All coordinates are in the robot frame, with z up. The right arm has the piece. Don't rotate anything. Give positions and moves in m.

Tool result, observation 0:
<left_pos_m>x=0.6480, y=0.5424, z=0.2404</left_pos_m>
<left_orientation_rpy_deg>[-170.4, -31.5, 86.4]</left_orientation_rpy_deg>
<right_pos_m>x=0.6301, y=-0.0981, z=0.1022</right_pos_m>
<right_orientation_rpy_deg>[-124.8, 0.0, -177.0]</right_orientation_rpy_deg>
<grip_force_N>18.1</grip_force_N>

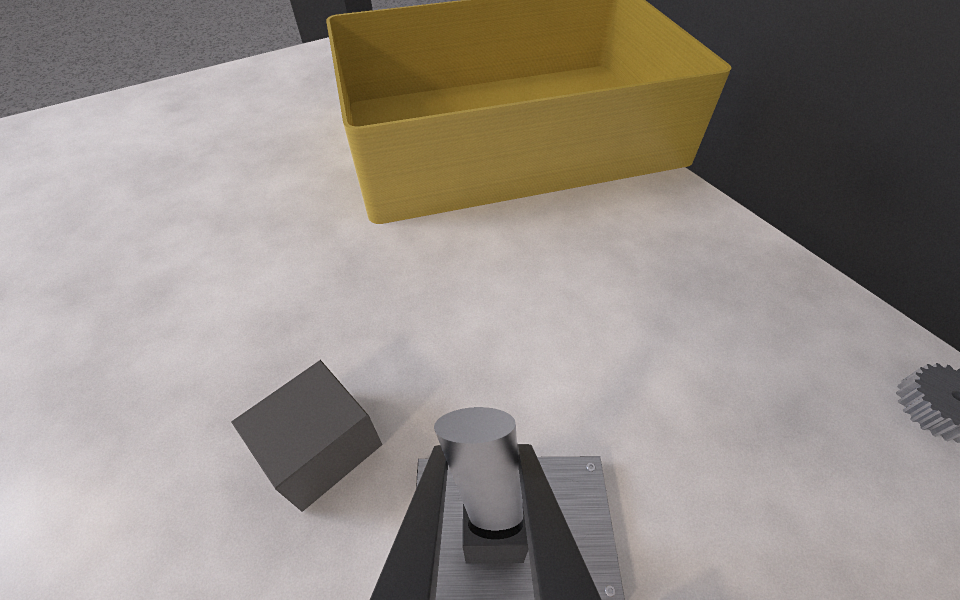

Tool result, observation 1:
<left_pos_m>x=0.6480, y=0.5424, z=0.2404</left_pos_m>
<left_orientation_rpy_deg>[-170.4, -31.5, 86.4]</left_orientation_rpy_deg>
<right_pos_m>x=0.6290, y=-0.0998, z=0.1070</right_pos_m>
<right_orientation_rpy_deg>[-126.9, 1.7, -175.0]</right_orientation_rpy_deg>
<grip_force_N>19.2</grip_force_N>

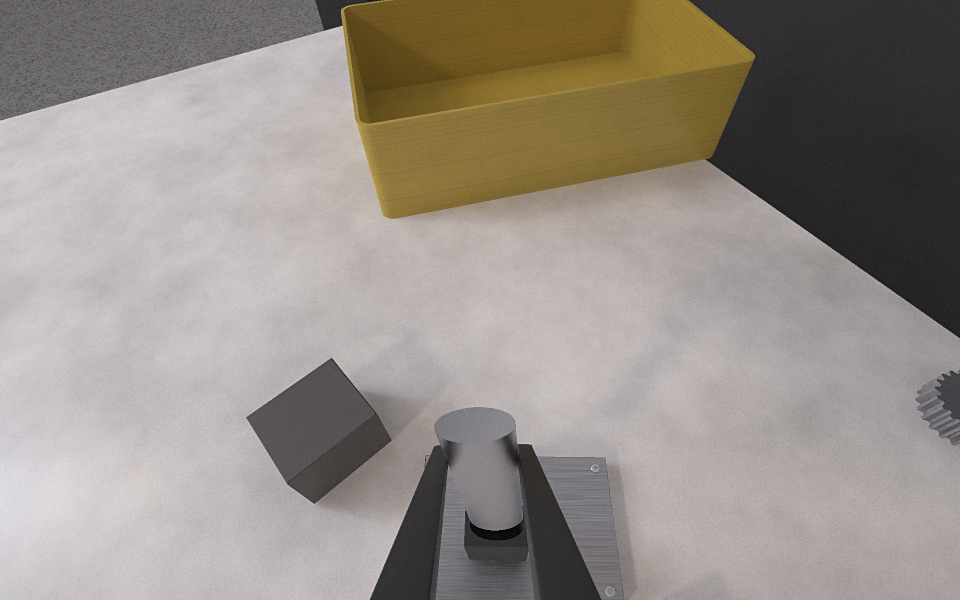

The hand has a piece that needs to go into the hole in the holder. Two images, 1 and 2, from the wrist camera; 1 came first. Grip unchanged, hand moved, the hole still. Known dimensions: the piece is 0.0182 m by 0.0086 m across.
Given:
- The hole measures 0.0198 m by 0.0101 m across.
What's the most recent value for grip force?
19.2 N
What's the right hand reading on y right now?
-0.0998
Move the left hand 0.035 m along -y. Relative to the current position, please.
x=0.0000, y=-0.0350, z=0.0000
